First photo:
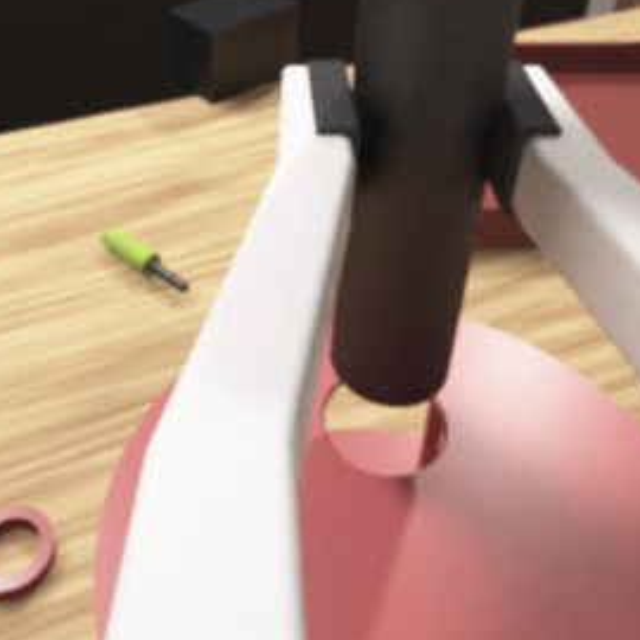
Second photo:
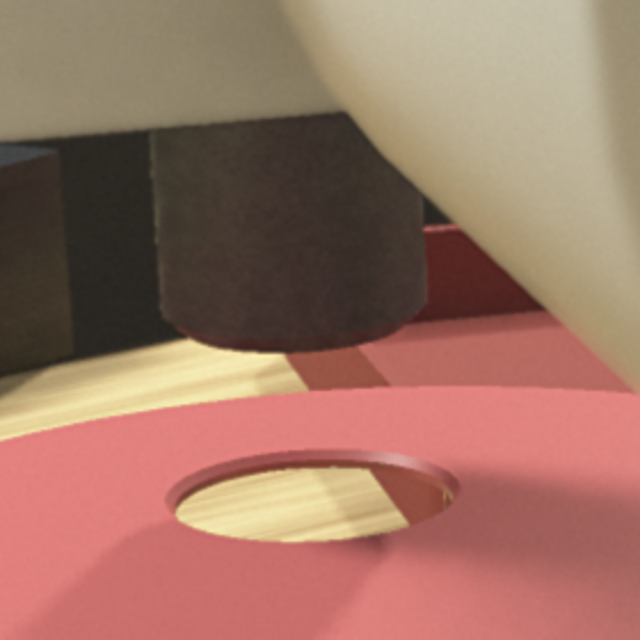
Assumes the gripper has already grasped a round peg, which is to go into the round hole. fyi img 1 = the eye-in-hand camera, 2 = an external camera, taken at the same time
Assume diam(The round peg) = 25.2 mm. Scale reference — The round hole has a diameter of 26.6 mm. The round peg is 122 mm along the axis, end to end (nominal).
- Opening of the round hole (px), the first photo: [383, 419]
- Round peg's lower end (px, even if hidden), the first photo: [388, 364]
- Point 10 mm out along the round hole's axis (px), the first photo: [387, 389]
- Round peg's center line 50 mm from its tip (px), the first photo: [414, 176]
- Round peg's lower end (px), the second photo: [295, 324]
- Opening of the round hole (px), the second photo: [311, 492]
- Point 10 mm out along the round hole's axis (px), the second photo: [305, 391]
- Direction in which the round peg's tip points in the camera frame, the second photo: [0.08, 0.98, 0.16]
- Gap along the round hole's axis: 16.4 mm
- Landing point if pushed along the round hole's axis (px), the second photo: [305, 489]
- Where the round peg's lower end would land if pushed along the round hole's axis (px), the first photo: [381, 414]

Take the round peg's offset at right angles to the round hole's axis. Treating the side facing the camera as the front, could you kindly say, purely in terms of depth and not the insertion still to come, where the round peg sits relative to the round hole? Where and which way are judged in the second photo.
Behind it

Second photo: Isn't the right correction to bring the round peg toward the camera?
Yes
